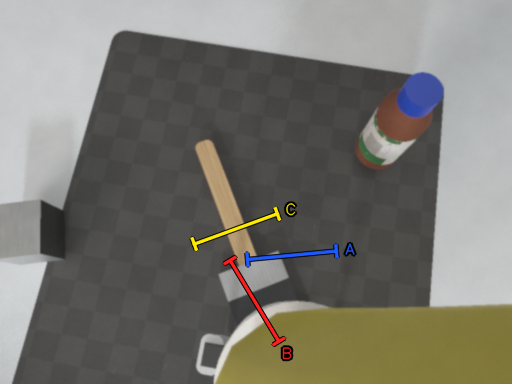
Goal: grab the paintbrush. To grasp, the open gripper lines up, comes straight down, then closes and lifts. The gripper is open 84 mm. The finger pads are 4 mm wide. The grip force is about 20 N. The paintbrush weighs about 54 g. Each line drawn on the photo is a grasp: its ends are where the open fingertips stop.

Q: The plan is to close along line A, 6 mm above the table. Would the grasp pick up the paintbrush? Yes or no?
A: No
